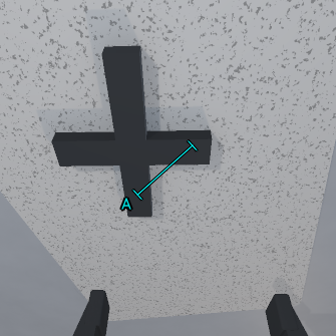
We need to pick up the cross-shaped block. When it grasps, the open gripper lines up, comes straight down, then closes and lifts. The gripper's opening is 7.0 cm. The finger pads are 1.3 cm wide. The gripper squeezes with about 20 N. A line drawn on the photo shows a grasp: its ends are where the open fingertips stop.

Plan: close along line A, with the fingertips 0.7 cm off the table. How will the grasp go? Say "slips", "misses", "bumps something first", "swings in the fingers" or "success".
bumps something first
